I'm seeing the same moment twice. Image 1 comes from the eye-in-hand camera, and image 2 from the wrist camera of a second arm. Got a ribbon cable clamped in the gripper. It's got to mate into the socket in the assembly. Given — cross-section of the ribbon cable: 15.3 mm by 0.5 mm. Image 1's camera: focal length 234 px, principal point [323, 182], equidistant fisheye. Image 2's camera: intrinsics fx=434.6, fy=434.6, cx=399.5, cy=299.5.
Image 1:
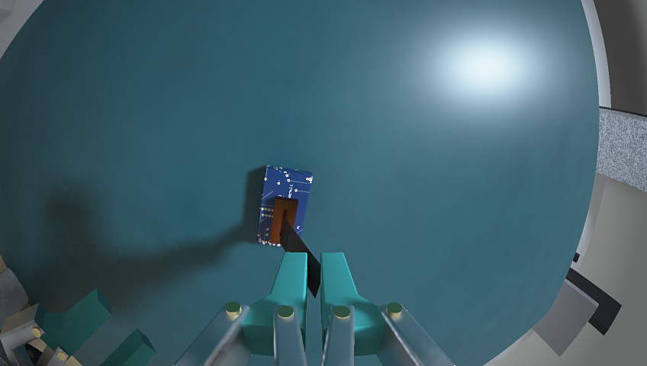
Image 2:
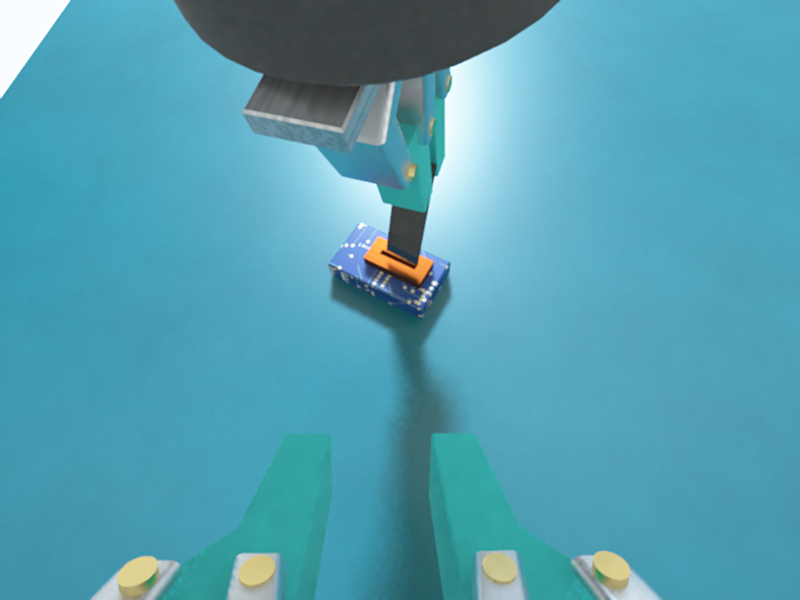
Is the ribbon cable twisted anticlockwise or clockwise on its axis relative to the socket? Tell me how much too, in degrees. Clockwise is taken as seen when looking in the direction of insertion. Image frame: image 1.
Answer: clockwise, 2 degrees
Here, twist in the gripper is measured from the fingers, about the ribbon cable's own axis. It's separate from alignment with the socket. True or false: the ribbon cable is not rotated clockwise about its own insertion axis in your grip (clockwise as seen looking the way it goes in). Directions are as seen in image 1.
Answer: False
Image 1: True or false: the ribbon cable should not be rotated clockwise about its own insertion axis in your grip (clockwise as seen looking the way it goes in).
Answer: True
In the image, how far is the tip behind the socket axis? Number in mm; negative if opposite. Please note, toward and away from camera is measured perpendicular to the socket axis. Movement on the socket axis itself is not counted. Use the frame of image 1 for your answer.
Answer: 2
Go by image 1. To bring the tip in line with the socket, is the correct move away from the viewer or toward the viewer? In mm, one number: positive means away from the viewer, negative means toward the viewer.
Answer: -2
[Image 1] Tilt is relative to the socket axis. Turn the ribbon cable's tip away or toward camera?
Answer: away
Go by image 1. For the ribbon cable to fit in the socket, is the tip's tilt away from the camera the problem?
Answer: No
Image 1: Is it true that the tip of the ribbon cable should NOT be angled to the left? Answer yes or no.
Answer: yes
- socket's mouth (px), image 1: [283, 223]
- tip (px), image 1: [282, 229]
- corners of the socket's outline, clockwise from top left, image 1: [283, 209], [287, 210], [282, 236], [279, 236]
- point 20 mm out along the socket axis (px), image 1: [283, 241]
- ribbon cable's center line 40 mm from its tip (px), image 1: [313, 276]
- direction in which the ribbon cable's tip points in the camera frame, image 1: [-0.46, -0.32, 0.83]
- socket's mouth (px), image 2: [398, 259]
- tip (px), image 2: [401, 257]
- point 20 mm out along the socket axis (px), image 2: [395, 231]
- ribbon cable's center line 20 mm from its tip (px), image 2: [407, 218]
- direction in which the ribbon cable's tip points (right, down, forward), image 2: [-0.11, 0.68, 0.73]
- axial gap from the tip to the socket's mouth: 4 mm
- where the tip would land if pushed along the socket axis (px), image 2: [402, 262]
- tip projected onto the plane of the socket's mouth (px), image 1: [282, 226]
